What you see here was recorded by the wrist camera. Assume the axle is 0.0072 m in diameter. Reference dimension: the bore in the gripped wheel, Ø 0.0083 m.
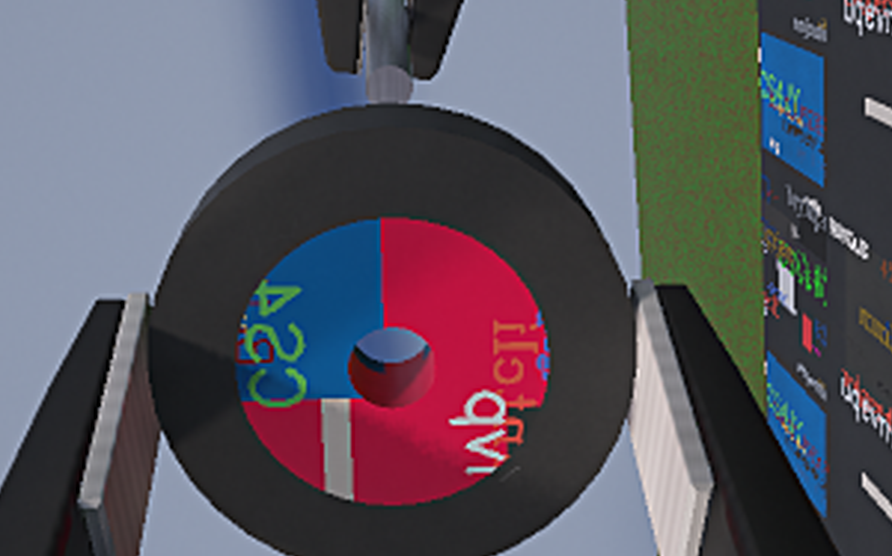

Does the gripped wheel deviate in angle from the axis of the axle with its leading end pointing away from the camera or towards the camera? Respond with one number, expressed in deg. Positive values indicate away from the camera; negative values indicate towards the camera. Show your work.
If it were straight, the gripped wheel would be seen about 31° from end-on
It's seen about 22° from end-on
Its tail end leans 31 - 22 = 9° towards the camera, so its leading end points away from the camera
So: 9

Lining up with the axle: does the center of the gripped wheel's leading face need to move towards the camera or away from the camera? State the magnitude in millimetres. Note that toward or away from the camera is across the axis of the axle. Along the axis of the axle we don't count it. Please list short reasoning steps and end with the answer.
Leading end at (391, 325), axle at (389, 88)
Gap along the axis ≈ 72.1 mm
Pushed straight on, it lands at (385, 77)
Its miss has a component of 11.7 px towards the camera
Scale that way ≈ 6.32 px/mm
Offset = 11.7 / 6.32 = 1.9 mm
So: away, 1.9 mm

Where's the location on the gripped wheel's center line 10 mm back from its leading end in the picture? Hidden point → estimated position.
(392, 364)

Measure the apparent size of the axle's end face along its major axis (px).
48 px

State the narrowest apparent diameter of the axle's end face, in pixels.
45 px

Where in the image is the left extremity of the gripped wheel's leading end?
(166, 331)

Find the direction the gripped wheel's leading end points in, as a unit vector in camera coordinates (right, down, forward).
[0.00, -0.37, 0.93]

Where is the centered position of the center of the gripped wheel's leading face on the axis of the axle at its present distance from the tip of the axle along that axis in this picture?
(397, 340)
